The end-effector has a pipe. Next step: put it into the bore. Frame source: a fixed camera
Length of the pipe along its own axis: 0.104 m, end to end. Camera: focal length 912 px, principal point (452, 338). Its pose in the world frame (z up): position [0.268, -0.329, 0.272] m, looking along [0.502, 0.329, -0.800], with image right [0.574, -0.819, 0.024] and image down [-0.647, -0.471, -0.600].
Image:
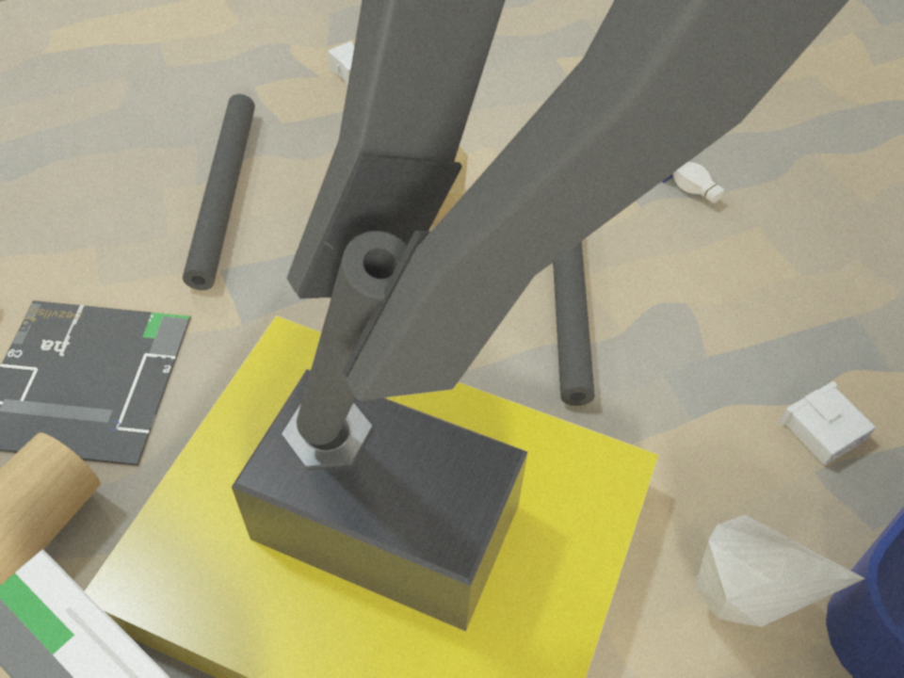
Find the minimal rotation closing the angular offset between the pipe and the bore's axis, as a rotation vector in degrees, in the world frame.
[-19, 7, 0]
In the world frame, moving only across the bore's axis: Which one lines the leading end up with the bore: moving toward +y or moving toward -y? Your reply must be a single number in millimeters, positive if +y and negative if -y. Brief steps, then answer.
Move to the right ≈ 1.8 mm, along [0.74, -0.67, 0.00]
Move further from the camera ≈ 2.8 mm, along [0.67, 0.74, 0.00]
y: 1.8 × -0.67 + 2.8 × 0.74 = 0.9 mm
Final answer: 0.9
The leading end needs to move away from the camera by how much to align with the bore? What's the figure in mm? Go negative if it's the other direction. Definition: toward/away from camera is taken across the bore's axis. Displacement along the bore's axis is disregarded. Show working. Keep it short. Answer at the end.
Leading end at (319, 422), bore at (327, 429)
Gap along the axis ≈ 8.7 mm
Pushed straight in, it lands at (321, 439)
Its miss has a component of 8.6 px nearer to the camera
Scale that way ≈ 3.11 px/mm
Offset = 8.6 / 3.11 = 2.8 mm
Final answer: 2.8
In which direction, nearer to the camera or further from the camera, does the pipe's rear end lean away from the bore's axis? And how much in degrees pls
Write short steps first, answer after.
Leading end at (319, 422)
50 mm back along its center line: (340, 365)
If it were straight, that would be at (298, 304)
The difference has a component of 58.6 px nearer to the camera
At about 3.62 px/mm, that's 58.6 / 3.62 = 16.2 mm
Its rear end leans asin(16.2 / 50) = 19° that way, so its leading end points further from the camera
Final answer: 19° nearer
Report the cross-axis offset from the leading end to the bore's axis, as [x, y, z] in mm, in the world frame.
[3.2, 0.8, 0.0]
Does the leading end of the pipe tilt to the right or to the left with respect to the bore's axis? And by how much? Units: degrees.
8° left
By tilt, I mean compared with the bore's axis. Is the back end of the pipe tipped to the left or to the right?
right
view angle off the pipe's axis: 15°
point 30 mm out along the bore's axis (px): (316, 367)
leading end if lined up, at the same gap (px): (324, 412)
